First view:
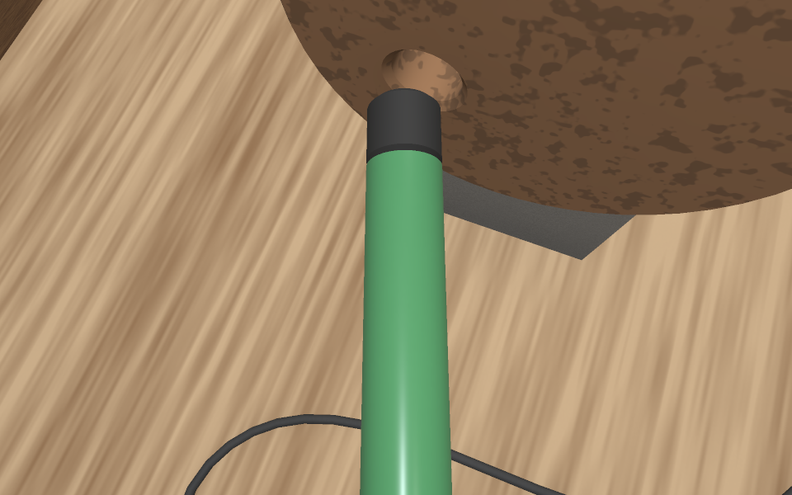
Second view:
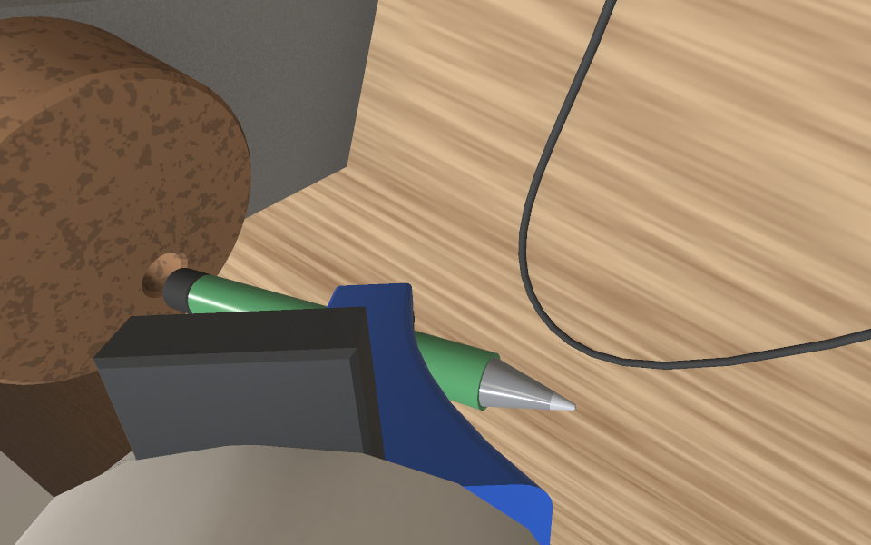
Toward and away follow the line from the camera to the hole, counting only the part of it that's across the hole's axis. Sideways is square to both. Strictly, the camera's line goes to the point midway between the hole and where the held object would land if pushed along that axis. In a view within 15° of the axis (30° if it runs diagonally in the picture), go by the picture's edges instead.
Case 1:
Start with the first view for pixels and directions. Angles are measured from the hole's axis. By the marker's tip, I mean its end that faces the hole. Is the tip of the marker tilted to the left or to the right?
The tip is tilted to the left.
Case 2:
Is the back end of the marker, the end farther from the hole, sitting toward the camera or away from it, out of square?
Toward the camera
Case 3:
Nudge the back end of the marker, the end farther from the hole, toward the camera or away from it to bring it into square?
Away from it
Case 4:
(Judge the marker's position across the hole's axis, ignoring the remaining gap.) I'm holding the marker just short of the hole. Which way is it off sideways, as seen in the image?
Left.
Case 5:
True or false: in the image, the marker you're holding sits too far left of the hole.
True
